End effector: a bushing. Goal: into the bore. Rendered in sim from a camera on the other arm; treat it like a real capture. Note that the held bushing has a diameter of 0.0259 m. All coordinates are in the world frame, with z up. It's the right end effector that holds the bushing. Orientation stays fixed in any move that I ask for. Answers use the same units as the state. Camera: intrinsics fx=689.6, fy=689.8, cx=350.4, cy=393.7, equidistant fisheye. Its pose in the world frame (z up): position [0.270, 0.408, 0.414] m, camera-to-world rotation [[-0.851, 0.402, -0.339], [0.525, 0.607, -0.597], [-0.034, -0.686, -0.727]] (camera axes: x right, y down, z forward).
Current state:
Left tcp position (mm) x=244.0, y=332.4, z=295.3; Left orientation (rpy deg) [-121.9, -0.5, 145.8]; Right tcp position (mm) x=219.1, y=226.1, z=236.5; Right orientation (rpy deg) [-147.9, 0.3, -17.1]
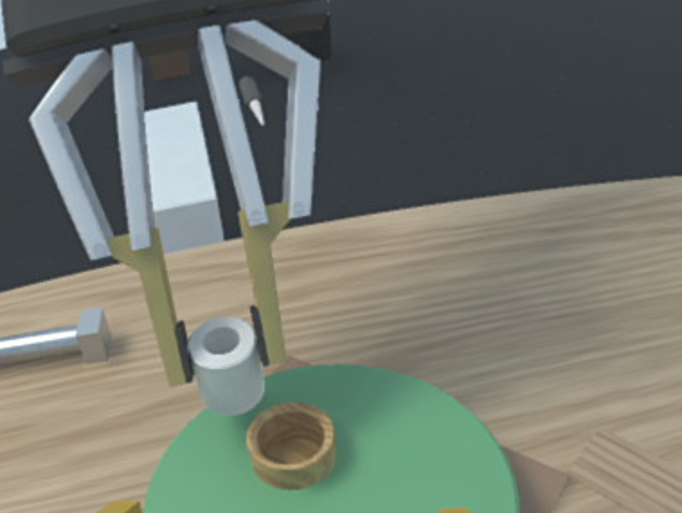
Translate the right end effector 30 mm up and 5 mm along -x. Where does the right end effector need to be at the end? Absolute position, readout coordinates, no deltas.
x=214.1, y=226.1, z=266.5
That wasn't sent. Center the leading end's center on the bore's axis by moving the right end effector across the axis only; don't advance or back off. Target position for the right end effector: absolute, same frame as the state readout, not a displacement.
x=209.4, y=255.5, z=236.5
